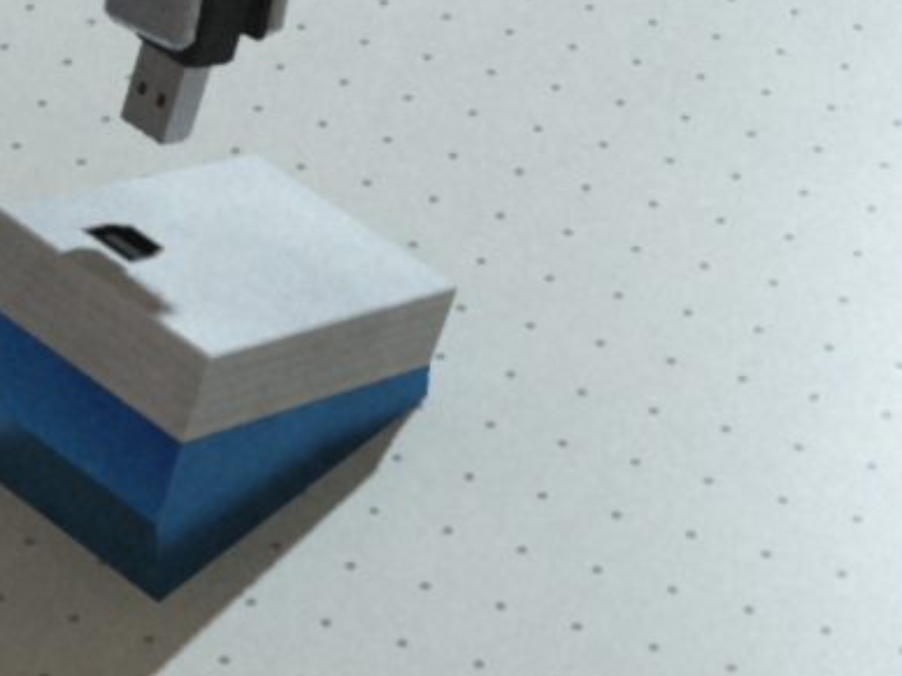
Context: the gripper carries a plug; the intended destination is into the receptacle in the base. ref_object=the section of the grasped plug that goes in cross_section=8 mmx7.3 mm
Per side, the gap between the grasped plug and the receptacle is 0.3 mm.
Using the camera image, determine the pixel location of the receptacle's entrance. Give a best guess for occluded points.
(126, 241)
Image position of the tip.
(158, 129)
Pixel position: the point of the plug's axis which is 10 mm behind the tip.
(178, 62)
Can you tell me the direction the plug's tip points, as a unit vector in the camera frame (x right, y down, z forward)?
[-0.31, 0.78, 0.54]
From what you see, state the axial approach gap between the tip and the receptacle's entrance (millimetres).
17.2
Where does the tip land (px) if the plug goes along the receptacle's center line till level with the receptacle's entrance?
(125, 241)
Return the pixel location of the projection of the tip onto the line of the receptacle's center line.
(158, 129)
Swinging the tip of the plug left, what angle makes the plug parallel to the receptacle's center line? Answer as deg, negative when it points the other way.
0
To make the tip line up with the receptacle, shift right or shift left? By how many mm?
0.1 mm right
